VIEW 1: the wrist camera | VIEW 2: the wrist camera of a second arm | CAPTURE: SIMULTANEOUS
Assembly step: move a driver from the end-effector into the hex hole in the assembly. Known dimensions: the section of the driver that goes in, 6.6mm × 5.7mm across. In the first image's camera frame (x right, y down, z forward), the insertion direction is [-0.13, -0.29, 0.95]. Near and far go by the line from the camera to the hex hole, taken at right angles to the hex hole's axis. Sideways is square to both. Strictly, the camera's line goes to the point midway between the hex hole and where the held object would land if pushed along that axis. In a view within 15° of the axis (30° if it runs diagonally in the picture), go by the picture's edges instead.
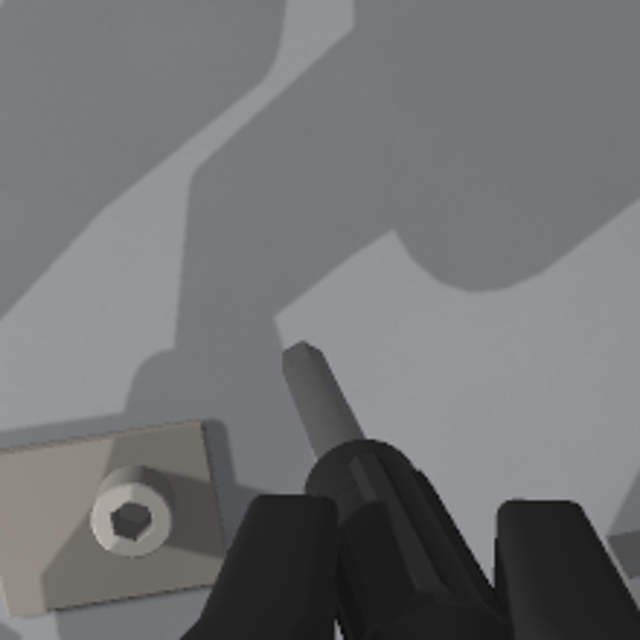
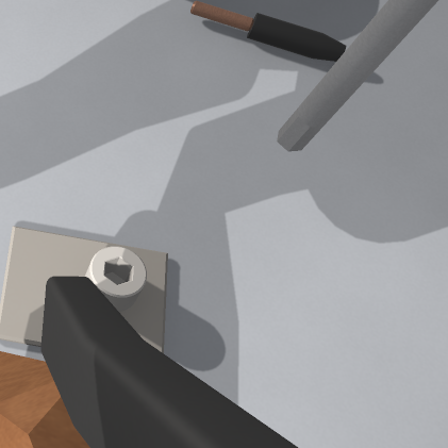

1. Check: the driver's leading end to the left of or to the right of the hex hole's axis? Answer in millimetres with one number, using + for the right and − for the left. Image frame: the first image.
+23.6

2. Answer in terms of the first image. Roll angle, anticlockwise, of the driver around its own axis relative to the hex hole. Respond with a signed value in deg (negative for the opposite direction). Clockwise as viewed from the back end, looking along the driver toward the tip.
-9

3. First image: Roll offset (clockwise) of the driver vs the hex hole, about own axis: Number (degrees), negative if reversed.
+9

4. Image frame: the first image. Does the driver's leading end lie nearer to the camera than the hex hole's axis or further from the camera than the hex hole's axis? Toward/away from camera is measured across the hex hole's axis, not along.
nearer

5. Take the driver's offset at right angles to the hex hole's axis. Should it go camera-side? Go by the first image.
No.

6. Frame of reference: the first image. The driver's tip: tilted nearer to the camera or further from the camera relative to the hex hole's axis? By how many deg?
further, 1 degree

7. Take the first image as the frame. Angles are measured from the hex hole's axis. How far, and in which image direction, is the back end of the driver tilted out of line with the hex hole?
5° to the right

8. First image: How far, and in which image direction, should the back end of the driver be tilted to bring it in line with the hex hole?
5° to the left
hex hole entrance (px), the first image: [132, 521]
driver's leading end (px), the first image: [301, 361]
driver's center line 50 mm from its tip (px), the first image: [352, 474]
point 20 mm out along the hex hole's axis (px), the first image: [121, 571]
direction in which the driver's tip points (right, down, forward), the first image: [-0.23, -0.28, 0.93]
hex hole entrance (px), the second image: [118, 270]
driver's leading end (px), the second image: [289, 141]
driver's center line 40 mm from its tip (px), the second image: [397, 17]
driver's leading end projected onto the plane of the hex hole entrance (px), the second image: [255, 190]
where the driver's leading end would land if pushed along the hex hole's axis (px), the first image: [298, 325]
